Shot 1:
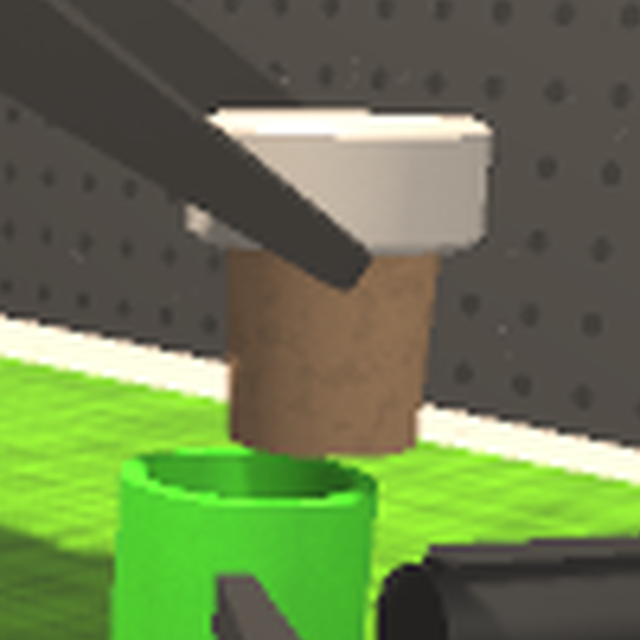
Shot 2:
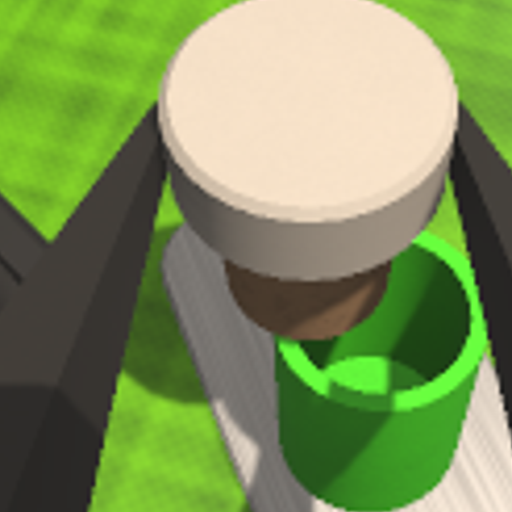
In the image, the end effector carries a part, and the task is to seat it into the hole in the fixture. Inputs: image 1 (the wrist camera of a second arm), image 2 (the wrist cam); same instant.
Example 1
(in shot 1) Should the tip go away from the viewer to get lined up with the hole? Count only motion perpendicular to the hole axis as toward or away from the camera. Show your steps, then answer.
Shot 1: tip at x=320, y=438, hole at x=248, y=475
Shot 2: tip at x=307, y=267, hole at x=381, y=312
Let g be the gap along the axis, d the offset away from shot 1's camera, and s the offset to the right in shot 1
s ≈ 7.4 mm
In shot 1 it looks 4.5 mm out along the axis: 0.98 g + 0.22 d = 4.5
In shot 2 it looks -9.8 mm across the axis (right is positive): -0.9 d - 0.43 s = -9.8
Solving: g = 2.9 mm, d = 7.4 mm
Answer: no
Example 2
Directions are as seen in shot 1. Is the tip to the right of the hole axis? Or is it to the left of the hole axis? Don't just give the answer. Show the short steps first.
Tip at x=320, y=438, hole at x=248, y=475
Gap along the axis ≈ 3.0 mm
Pushed straight in, it lands at x=318, y=465
Its miss has a component of 68.5 px to the right
Scale that way ≈ 9.29 px/mm
Offset = 68.5 / 9.29 = 7.4 mm
Answer: right
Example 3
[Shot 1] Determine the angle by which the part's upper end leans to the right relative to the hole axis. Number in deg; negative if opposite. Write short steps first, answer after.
Tip at x=320, y=438
30 mm back along its center line: x=338, y=159
If it were straight, that would be at x=344, y=159
The difference has a component of 6.3 px to the left
At about 9.61 px/mm, that's 6.3 / 9.61 = 0.7 mm
Its upper end leans asin(0.7 / 30) = 1° that way, so its tip points to the right
Answer: -1
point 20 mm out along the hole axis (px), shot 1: x=262, y=288
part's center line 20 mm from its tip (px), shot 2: x=308, y=172
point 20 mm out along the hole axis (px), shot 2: x=391, y=220
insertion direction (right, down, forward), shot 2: [0.00, 0.64, 0.77]
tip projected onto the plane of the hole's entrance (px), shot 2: x=307, y=280
